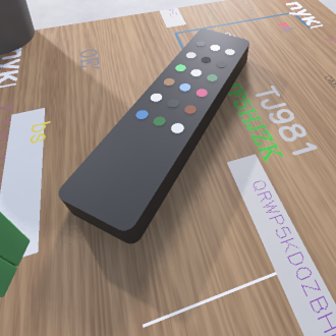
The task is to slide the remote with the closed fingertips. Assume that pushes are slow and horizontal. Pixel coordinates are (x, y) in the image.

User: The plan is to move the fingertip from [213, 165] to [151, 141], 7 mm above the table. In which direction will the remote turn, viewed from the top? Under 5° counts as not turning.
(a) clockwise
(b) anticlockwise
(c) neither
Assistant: a
